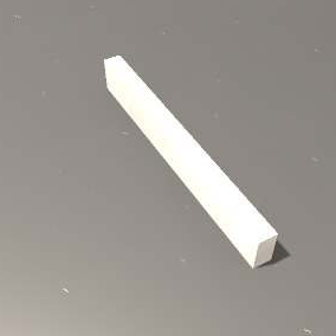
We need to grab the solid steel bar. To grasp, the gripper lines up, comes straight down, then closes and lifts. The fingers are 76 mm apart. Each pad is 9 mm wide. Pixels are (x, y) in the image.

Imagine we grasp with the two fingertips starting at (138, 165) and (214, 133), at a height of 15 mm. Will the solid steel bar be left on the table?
No
